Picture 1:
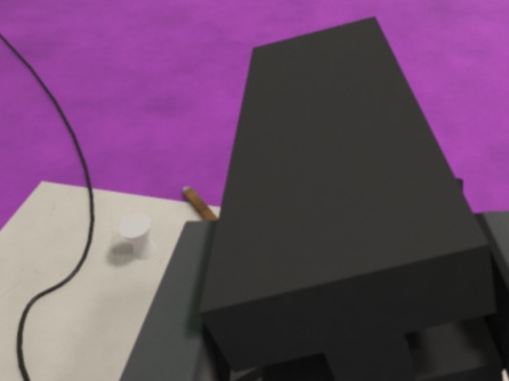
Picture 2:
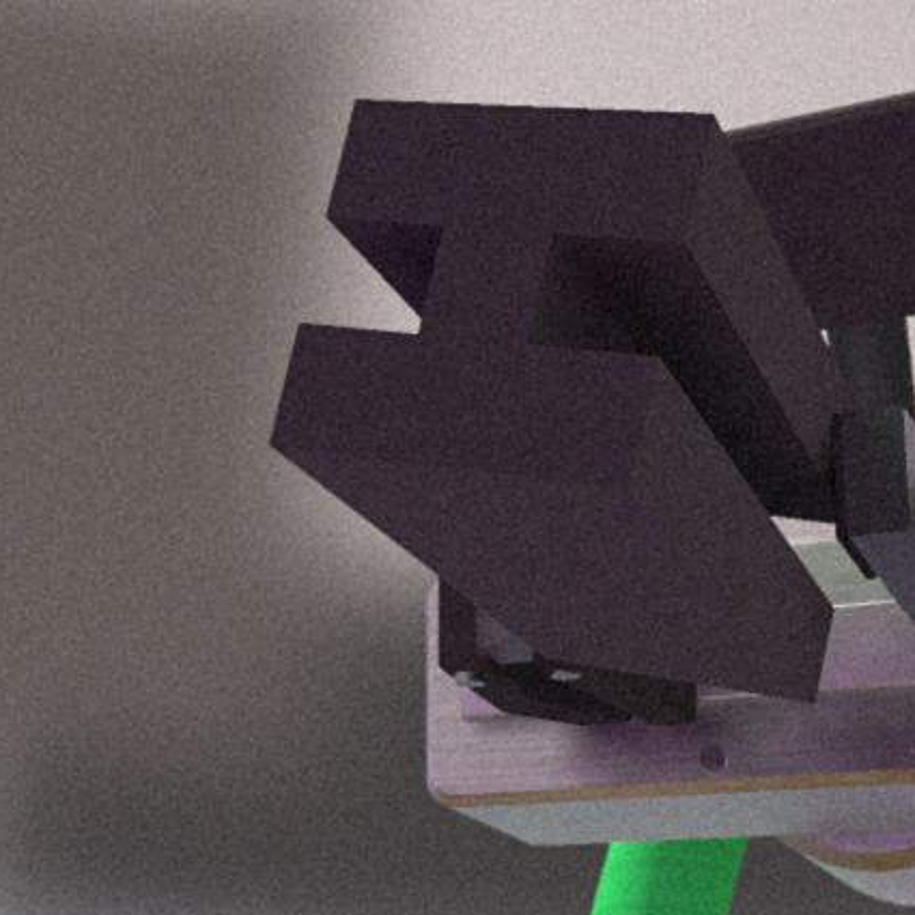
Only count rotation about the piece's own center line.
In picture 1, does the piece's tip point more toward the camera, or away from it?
away
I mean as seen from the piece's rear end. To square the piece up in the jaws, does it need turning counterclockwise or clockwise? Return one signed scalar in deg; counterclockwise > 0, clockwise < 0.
-14
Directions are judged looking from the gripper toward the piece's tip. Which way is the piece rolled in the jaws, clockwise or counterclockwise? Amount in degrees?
counterclockwise, 14°
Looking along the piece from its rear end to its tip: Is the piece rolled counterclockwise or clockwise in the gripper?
counterclockwise
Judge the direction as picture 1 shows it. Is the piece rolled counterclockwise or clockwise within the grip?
counterclockwise
